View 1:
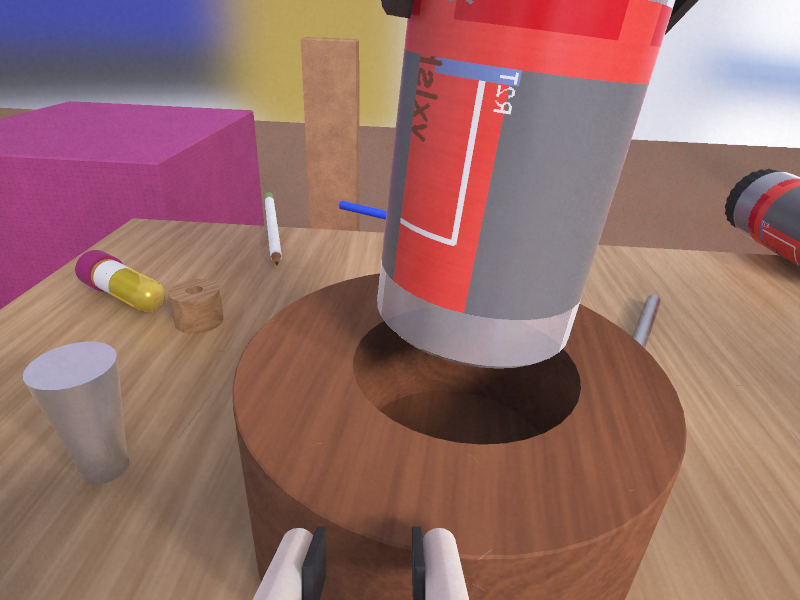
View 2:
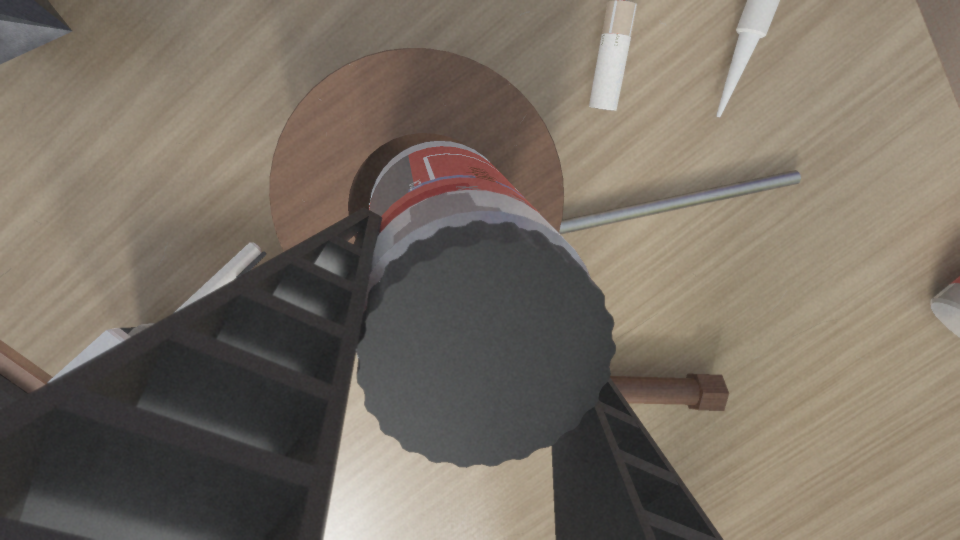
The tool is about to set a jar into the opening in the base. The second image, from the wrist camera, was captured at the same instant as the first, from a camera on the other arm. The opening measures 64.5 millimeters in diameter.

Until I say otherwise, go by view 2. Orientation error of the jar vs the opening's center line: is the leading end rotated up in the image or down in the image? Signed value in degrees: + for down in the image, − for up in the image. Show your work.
Leading end at (439, 209)
50 mm back along its center line: (454, 253)
If it were straight, that would be at (442, 247)
The difference has a component of 6.7 px down in the image
At about 3.1 px/mm, that's 6.7 / 3.1 = 2.2 mm
Its tail end leans asin(2.2 / 50) = 3° that way, so its leading end points up in the image
So: -3
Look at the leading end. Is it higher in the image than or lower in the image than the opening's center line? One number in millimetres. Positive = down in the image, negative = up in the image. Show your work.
Leading end at (439, 209), opening at (426, 211)
Gap along the axis ≈ 11.7 mm
Pushed straight in, it lands at (439, 203)
Its miss has a component of 7.9 px up in the image
Scale that way ≈ 2.34 px/mm
Offset = 7.9 / 2.34 = 3.4 mm
So: -3.4
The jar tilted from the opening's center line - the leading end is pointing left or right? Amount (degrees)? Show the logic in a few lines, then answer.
Leading end at (439, 209)
50 mm back along its center line: (454, 253)
If it were straight, that would be at (442, 247)
The difference has a component of 11.4 px right
At about 3.26 px/mm, that's 11.4 / 3.26 = 3.5 mm
Its tail end leans asin(3.5 / 50) = 4° that way, so its leading end points left
So: left, 4°
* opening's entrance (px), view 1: (464, 362)
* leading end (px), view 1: (470, 316)
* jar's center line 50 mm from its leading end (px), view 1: (507, 139)
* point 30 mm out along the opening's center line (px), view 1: (476, 269)
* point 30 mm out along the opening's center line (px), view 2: (425, 230)
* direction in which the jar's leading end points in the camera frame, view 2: [-0.16, -0.37, 0.92]
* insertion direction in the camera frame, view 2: [-0.09, -0.33, 0.94]
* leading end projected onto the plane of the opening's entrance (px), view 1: (466, 350)
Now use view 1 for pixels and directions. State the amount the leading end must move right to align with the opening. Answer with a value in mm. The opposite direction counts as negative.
-0.1
